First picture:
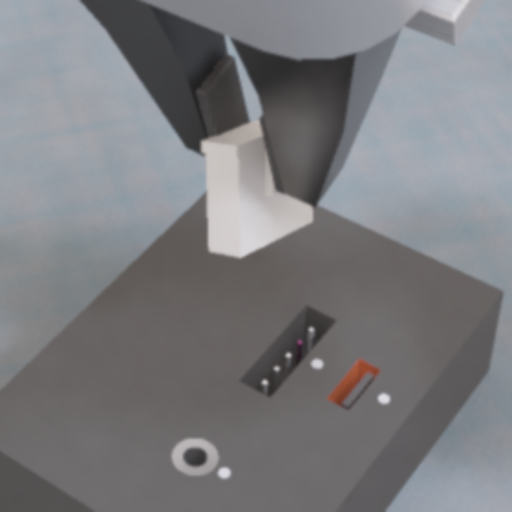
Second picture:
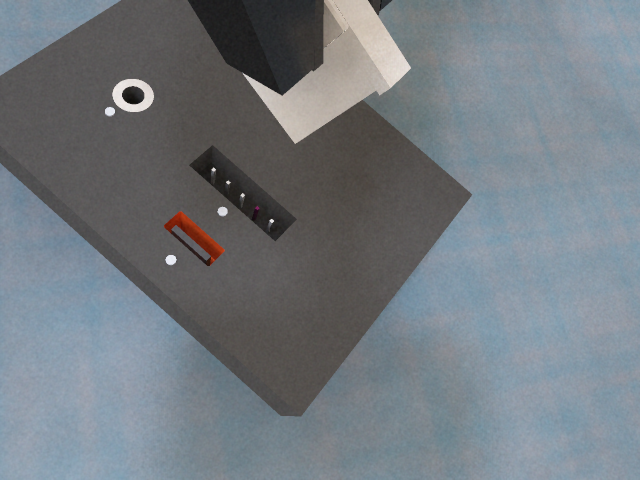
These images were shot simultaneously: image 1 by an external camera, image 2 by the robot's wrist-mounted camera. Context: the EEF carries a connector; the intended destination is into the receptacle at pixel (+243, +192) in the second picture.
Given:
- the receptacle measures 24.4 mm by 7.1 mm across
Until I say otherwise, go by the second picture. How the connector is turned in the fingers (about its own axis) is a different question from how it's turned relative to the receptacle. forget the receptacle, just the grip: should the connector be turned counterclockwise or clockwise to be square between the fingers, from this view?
counterclockwise
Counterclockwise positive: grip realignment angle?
+3°
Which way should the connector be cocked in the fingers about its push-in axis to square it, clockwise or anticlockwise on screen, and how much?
anticlockwise, 3°
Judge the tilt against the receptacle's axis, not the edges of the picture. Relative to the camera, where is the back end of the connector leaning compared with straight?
Away from the camera
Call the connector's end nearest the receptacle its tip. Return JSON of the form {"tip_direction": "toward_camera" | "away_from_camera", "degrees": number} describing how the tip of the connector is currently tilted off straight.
{"tip_direction": "toward_camera", "degrees": 4}
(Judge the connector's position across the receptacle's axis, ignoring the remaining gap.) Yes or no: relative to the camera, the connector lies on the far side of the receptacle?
Yes
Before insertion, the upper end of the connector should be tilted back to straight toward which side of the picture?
Left
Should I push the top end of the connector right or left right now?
Left
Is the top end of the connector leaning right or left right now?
Right
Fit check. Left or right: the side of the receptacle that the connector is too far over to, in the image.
Left
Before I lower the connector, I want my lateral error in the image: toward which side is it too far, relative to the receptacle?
The left.
